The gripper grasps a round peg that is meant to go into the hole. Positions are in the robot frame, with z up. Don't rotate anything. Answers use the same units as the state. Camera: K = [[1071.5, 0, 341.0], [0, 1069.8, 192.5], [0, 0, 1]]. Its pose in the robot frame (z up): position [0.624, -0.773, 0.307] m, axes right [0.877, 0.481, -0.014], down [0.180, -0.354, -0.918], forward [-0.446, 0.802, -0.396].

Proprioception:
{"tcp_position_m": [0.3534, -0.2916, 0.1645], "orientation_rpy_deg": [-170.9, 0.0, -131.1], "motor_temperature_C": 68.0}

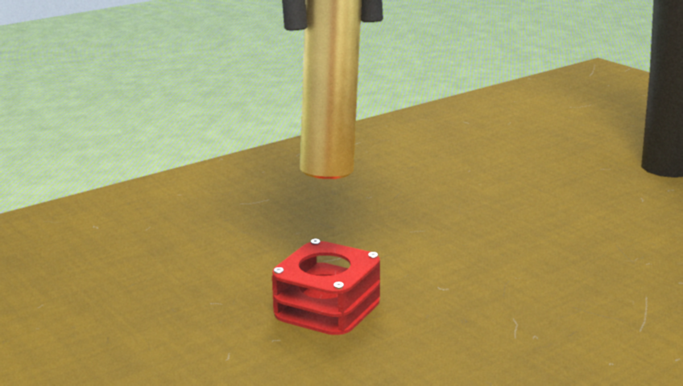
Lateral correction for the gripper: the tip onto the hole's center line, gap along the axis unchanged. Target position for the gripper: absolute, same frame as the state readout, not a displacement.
[0.3513, -0.2923, 0.1645]
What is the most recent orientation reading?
[-170.9, 0.0, -131.1]
